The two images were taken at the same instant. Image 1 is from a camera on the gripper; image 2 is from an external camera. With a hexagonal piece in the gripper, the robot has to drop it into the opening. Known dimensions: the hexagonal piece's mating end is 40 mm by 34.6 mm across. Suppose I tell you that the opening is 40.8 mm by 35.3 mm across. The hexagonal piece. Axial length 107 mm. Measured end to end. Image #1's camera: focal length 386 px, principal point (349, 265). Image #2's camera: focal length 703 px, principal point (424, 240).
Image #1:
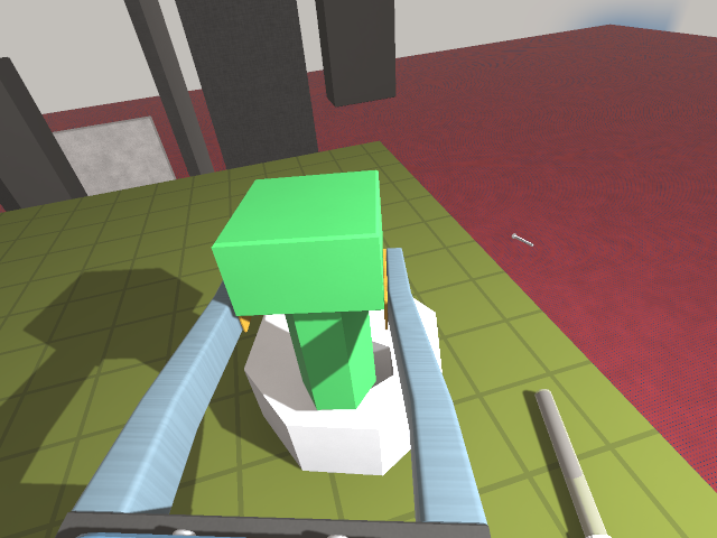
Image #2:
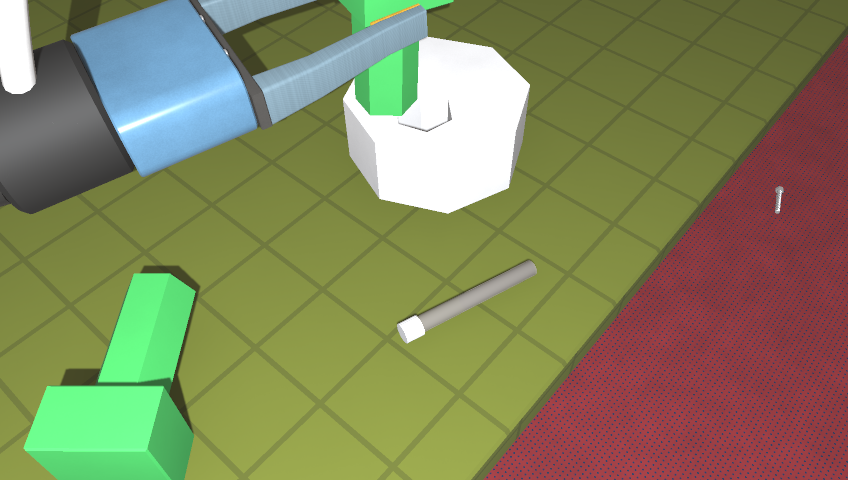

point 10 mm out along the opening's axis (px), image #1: (361, 352)
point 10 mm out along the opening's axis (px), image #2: (423, 99)
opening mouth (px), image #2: (423, 111)

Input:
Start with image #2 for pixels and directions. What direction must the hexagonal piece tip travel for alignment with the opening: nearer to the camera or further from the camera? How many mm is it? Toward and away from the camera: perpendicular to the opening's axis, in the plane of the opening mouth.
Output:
0.4 mm further
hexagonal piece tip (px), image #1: (339, 381)
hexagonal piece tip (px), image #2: (386, 98)
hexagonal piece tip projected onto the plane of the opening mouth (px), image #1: (341, 394)
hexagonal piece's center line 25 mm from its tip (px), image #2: (386, 66)
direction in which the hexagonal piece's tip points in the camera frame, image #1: [0.11, 0.82, 0.57]
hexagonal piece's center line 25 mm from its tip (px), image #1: (333, 349)

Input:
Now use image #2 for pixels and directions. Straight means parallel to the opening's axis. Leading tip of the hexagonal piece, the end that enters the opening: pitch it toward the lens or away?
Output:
Away

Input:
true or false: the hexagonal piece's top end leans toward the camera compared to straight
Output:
false
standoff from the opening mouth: 11.9 mm
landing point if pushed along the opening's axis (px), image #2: (387, 113)
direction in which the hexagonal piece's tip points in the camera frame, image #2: [-0.03, 0.67, 0.74]
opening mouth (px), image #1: (362, 362)

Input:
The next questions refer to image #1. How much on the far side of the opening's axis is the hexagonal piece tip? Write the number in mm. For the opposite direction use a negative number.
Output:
-19.1
